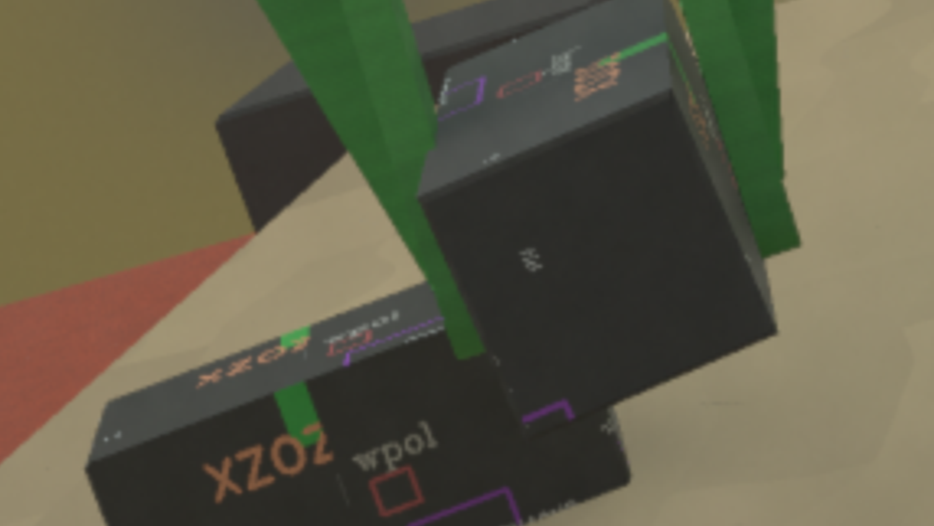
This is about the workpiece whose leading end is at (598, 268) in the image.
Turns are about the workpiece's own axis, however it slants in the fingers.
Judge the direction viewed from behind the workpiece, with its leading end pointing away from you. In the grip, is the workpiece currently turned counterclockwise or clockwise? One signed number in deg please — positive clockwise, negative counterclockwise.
6

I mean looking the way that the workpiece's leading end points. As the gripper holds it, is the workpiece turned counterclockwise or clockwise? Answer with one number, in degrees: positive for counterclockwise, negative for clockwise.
-6

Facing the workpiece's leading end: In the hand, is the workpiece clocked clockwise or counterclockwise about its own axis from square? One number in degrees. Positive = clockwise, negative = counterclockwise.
-6

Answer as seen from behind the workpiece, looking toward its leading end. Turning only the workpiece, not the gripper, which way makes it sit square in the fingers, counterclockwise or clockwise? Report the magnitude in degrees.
6° counterclockwise
